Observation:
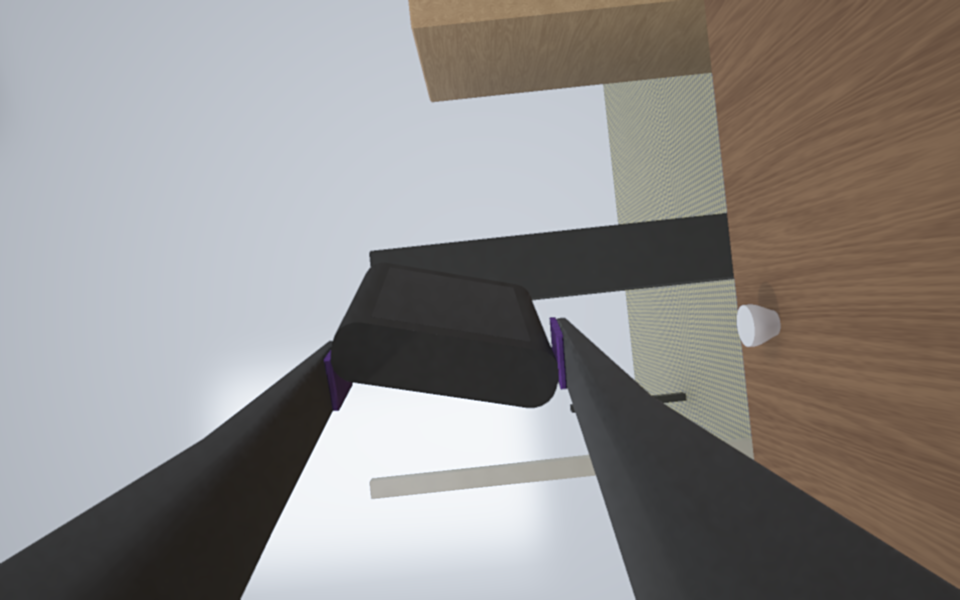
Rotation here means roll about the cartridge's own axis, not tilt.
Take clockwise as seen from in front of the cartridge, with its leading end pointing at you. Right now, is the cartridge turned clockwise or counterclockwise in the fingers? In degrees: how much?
Counterclockwise, 16.3°
